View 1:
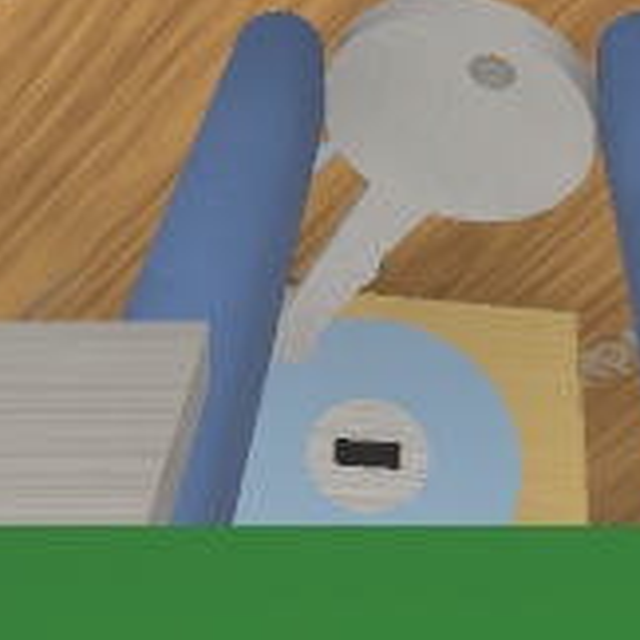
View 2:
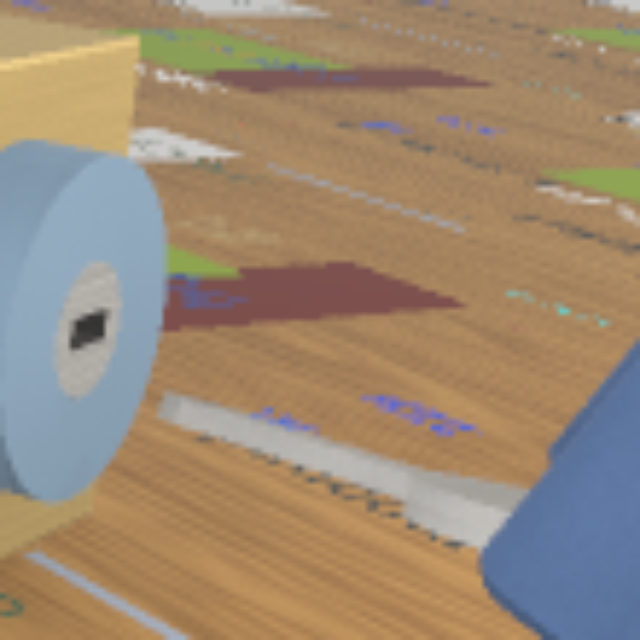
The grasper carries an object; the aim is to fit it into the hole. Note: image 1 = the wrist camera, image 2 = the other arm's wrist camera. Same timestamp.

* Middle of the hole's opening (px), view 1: (367, 454)
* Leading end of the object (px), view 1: (290, 351)
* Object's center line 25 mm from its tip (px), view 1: (386, 215)
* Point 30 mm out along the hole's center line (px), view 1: (405, 274)
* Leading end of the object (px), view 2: (167, 405)
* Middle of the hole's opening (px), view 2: (88, 329)
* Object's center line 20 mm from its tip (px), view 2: (342, 462)
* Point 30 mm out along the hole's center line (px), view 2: (411, 401)
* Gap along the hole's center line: 4.4 mm
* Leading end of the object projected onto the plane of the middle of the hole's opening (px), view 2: (123, 395)
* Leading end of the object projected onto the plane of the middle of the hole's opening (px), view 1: (287, 376)
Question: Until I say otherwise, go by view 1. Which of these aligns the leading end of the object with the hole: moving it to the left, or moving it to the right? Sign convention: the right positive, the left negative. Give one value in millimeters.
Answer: 9.4
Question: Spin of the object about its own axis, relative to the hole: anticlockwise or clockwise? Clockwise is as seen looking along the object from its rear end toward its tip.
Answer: Clockwise
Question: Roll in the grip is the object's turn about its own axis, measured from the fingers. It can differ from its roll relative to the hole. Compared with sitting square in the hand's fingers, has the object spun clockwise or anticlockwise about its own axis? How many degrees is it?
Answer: 13° clockwise
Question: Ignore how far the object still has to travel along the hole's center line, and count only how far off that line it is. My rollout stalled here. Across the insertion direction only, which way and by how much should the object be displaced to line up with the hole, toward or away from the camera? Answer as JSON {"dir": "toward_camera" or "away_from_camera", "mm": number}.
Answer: {"dir": "toward_camera", "mm": 6.9}
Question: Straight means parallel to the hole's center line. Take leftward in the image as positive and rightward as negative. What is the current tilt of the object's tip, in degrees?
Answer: 16°
